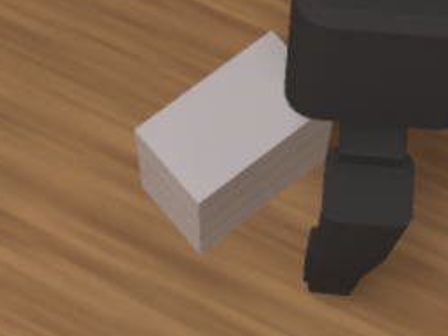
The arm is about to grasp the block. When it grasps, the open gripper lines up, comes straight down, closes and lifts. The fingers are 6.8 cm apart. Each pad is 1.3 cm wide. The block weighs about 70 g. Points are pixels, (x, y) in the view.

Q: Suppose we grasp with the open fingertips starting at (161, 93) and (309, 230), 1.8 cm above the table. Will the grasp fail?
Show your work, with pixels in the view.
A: Way in: clear.
The fingers overlap it by 2.8 cm from their tips.
Width at the pads: 3.1 cm
Once gripped, the pads press on it head-on.
Weight: about 70 g
Center of mass: (235, 145), 0.3 cm horizontally from the middle of where it's gripped
The pads can hold that.
Answer: No
